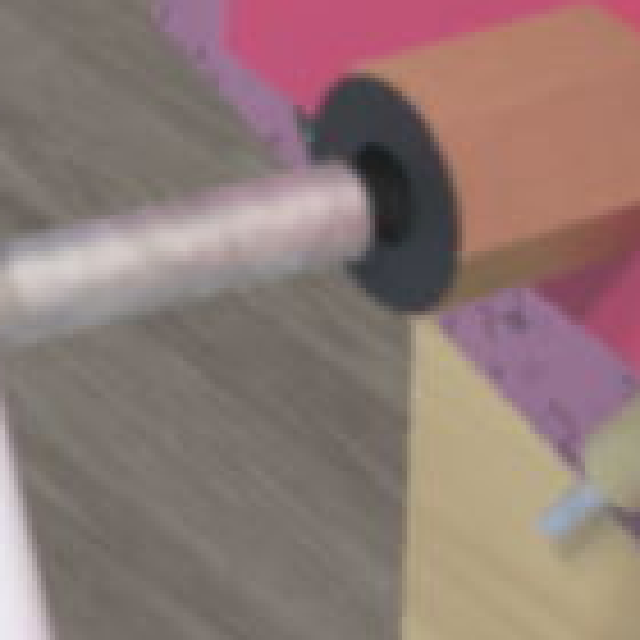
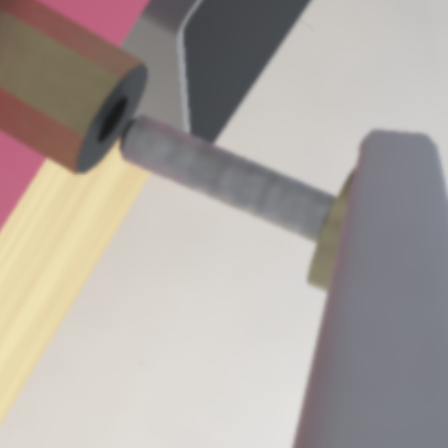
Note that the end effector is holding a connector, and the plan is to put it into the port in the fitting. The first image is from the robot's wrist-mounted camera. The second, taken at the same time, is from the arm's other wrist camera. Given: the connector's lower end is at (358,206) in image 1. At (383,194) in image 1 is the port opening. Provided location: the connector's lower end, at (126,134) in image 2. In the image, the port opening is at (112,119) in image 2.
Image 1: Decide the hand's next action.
Swing the connector's tail end 2.5° down in the image and 6.8° towards the camera, pivoting on its tip. Then push it straight in.
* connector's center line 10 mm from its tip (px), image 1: (129,263)
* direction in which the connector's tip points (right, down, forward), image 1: [0.92, -0.21, 0.32]
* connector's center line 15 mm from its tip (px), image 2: (299,208)
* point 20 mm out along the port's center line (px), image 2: (329,246)
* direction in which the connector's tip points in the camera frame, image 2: [-0.92, -0.38, 0.11]
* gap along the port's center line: 1.6 mm
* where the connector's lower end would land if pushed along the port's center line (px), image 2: (109,124)
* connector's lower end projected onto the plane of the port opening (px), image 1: (391,196)
